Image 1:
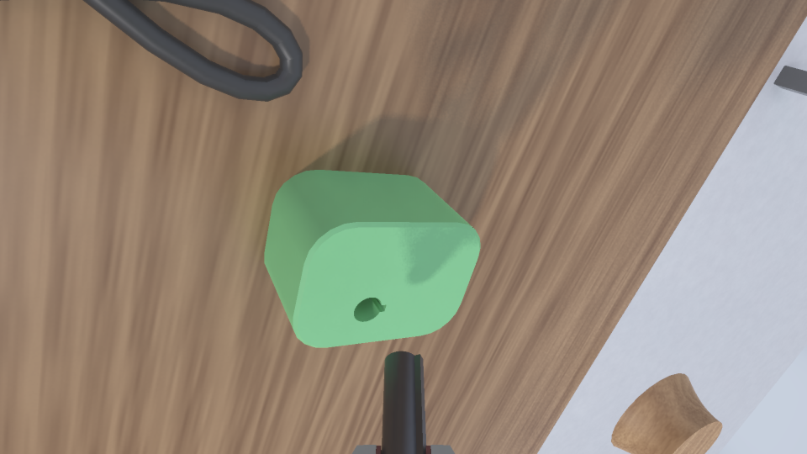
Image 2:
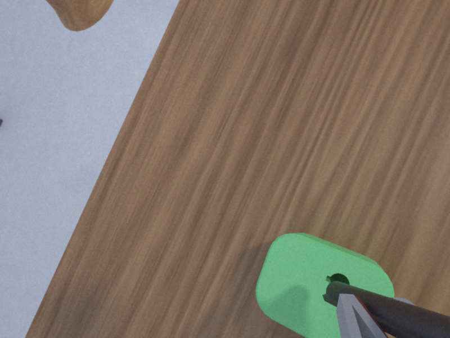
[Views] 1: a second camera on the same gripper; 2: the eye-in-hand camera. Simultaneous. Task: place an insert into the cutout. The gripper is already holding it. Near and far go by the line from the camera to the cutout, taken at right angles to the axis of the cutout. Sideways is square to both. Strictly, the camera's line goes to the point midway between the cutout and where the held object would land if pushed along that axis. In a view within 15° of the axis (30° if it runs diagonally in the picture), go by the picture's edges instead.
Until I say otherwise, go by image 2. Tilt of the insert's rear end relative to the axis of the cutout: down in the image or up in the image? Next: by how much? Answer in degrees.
up, 2 degrees

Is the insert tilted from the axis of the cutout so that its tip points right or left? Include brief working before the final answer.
Tip at (336,292)
30 mm back along its center line: (386,313)
If it were straight, that would be at (332,314)
The difference has a component of 55.4 px right
At about 4.15 px/mm, that's 55.4 / 4.15 = 13.3 mm
Its rear end leans asin(13.3 / 30) = 26° that way, so its tip points left
=> left

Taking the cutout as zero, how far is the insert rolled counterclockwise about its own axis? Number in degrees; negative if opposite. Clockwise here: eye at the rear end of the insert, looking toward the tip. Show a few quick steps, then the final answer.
Across its tip, its midline runs from (332,281) to (340,304)
Matched to the cutout, that would run from (340,281) to (333,304)
So it's rolled about 39° counterclockwise
=> 39
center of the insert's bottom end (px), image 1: (401,361)
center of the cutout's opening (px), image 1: (367,309)
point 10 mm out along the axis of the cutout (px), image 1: (383,333)
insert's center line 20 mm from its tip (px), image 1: (400,439)
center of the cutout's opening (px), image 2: (339,283)
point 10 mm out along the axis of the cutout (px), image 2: (338,287)
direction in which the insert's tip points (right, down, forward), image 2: [-0.07, 0.22, 0.97]
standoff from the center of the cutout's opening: 20.5 mm
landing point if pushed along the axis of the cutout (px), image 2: (338,283)
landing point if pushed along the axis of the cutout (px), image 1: (368,309)

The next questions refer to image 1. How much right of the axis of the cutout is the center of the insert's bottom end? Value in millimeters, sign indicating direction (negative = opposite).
0.1

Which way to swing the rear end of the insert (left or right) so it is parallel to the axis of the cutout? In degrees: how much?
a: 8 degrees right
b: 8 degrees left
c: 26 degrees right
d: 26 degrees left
c

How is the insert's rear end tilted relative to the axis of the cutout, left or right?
left
